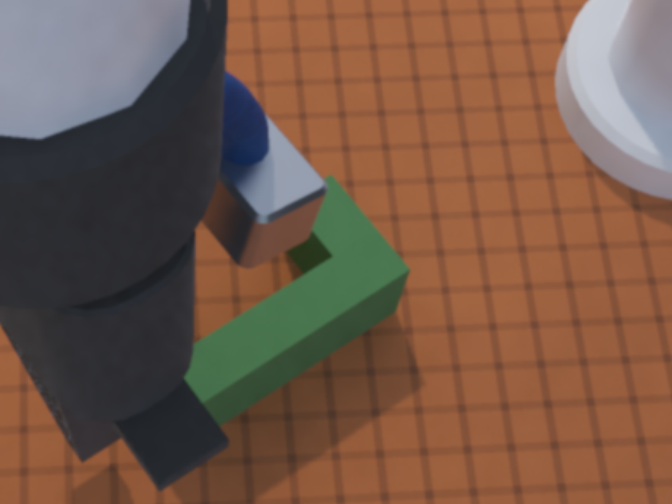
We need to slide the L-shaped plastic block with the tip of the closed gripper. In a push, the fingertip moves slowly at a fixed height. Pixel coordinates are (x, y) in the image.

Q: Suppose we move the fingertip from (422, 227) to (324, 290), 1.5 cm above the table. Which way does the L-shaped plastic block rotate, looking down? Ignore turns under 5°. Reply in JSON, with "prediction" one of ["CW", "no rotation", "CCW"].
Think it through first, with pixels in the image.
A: In the image, it goes mostly left.
The center of mass is at (291, 315).
The push's line passes through the center of mass.
Pushing left, through the center of mass, slides it with almost no turn.
Answer: {"prediction": "no rotation"}
